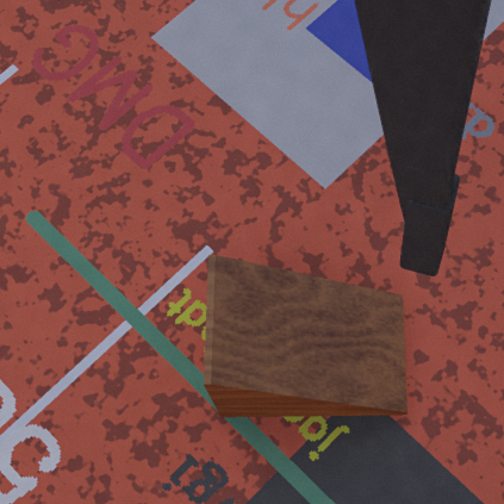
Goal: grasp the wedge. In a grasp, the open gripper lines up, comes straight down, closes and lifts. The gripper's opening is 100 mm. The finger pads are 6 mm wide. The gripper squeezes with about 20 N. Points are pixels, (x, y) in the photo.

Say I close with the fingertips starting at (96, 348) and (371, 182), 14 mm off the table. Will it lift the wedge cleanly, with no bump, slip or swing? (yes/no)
no
